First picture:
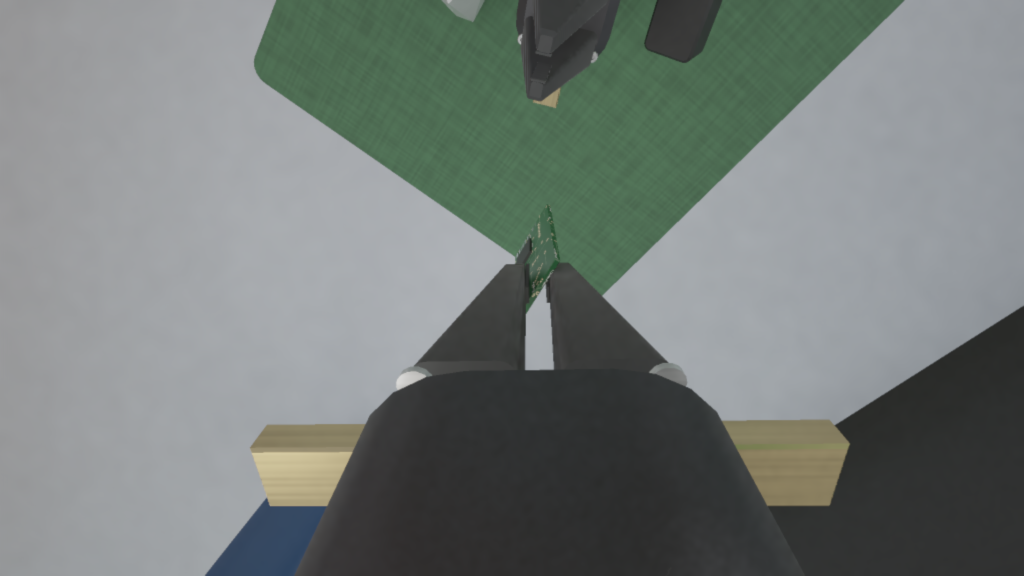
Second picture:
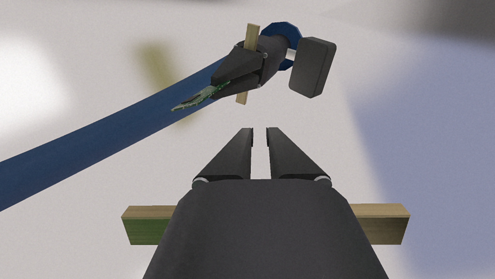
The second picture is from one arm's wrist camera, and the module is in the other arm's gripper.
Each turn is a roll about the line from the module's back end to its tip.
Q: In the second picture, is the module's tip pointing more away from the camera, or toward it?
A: Toward
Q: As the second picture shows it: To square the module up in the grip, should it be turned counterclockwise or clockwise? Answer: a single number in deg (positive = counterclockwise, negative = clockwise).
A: -31
